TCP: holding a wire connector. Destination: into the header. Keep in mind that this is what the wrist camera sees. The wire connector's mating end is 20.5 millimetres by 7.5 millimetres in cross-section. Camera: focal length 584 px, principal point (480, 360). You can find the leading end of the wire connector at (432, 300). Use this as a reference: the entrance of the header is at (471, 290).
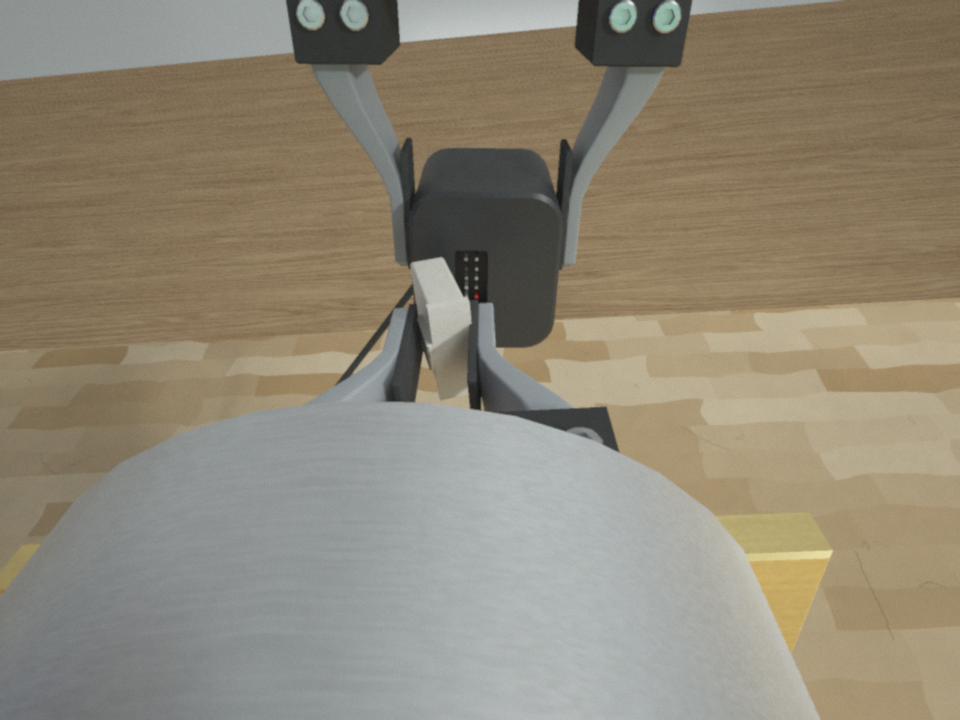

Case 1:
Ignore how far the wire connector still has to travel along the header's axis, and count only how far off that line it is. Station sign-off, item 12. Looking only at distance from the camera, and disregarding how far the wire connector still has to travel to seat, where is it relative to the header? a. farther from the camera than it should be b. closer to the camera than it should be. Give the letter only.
b
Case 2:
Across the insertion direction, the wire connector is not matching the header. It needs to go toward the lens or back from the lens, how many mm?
Back from the lens, 1.1 mm.
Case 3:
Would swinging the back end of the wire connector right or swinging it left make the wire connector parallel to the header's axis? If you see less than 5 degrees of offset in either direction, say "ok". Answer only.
Left
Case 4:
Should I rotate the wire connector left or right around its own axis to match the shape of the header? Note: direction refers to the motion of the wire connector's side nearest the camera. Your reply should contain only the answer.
Right
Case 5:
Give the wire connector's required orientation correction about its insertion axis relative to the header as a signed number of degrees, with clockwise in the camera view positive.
4°
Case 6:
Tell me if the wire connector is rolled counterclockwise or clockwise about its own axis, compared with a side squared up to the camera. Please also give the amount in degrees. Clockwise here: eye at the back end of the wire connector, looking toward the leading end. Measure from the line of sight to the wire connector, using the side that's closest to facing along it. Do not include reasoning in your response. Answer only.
Clockwise, 13 degrees
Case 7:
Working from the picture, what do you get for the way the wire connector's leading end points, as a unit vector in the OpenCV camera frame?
[-0.26, -0.55, 0.79]
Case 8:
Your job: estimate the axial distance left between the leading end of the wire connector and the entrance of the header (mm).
8.5 mm
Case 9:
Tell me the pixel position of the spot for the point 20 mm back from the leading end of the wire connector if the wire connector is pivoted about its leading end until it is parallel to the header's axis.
(424, 348)
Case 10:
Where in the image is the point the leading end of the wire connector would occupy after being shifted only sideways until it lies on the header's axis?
(470, 308)
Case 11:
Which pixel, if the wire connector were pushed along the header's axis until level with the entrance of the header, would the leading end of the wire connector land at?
(434, 282)
